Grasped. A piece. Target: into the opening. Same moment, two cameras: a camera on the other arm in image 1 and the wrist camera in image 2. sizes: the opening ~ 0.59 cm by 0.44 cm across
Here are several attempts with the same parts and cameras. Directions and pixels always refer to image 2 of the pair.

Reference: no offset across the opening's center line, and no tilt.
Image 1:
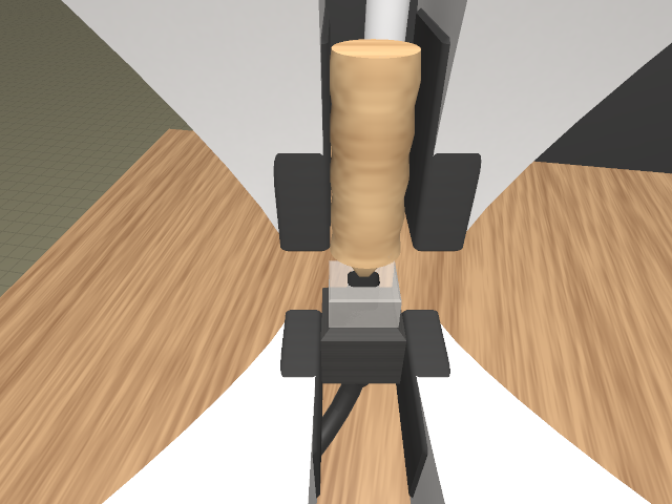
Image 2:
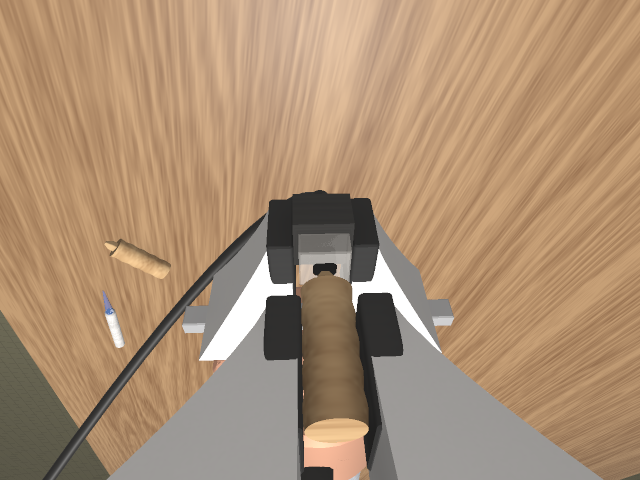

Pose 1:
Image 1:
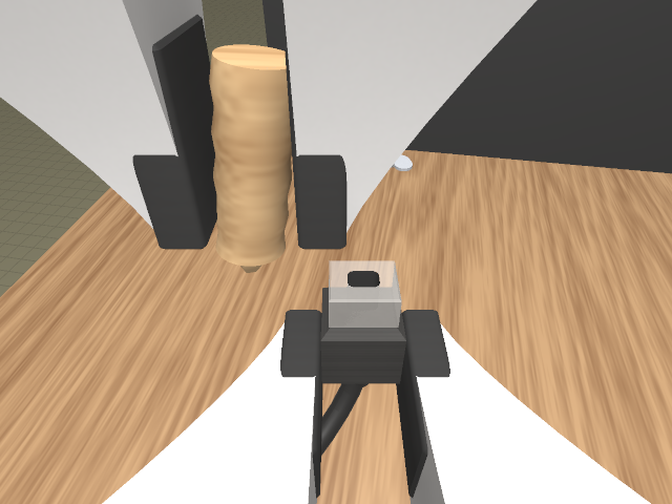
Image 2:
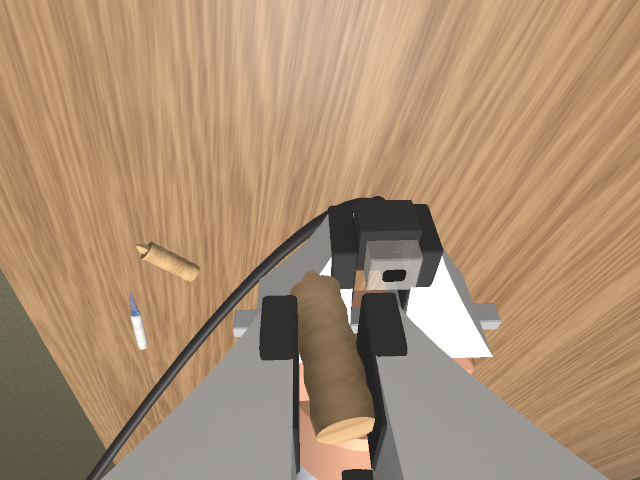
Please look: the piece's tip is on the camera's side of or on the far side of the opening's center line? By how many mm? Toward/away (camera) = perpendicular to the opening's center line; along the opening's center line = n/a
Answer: 6 mm to the camera's side
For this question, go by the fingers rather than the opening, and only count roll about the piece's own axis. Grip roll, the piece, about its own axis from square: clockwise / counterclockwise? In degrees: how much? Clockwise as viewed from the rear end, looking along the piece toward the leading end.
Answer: 23° counterclockwise
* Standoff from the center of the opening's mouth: 0 mm

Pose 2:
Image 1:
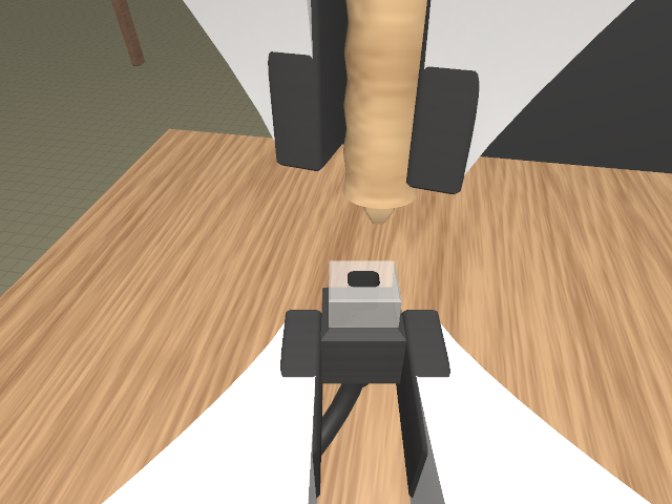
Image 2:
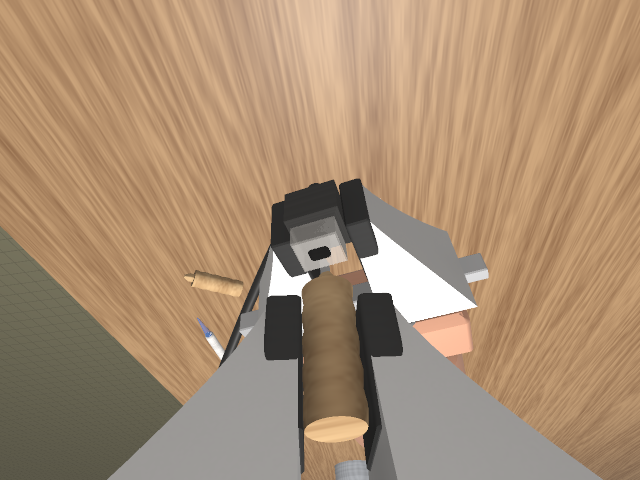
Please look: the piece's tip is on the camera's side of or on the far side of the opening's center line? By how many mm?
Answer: 3 mm to the camera's side
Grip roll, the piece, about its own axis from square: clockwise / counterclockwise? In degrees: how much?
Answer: 19° counterclockwise
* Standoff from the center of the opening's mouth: 11 mm
